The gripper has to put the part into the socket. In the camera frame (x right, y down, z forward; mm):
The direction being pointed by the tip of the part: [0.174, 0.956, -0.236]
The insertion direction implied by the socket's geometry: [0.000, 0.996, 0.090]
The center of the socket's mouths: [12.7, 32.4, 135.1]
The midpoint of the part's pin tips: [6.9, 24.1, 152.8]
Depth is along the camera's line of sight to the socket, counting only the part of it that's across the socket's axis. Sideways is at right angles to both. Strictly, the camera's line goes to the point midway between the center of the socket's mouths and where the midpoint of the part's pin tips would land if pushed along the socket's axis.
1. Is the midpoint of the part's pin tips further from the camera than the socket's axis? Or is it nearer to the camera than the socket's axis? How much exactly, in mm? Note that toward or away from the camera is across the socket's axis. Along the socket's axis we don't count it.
18 mm further
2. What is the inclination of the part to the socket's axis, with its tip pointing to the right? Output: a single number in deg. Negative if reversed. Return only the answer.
11.3
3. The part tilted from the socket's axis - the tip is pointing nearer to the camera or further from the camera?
nearer
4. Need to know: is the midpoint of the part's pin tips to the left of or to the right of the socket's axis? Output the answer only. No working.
left
